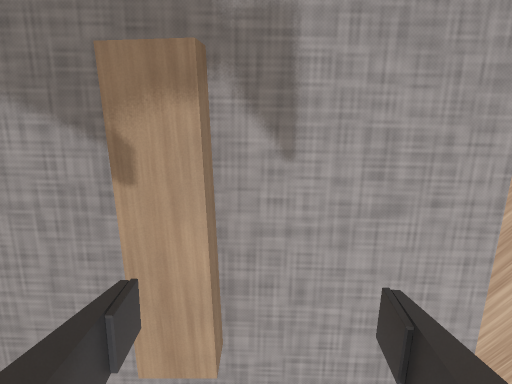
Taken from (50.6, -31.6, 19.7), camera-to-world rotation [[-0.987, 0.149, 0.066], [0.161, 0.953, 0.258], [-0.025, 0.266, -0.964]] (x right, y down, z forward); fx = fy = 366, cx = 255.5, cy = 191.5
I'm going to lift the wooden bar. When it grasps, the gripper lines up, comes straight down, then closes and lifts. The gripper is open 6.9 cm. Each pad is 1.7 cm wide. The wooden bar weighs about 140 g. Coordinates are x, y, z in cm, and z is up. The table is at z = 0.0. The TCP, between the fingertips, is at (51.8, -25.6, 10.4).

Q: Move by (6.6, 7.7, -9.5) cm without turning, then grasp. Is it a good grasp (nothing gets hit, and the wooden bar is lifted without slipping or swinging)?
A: Yes

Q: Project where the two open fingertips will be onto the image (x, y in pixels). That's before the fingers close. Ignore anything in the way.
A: (117, 340) and (230, 345)

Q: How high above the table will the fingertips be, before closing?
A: 0.9 cm

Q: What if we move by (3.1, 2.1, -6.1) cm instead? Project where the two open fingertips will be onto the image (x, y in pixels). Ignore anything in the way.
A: (129, 277) and (275, 282)
